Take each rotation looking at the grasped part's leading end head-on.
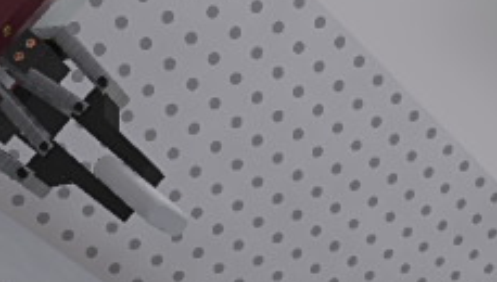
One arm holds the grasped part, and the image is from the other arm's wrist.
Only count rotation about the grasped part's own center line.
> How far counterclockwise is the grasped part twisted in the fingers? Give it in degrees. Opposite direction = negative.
6
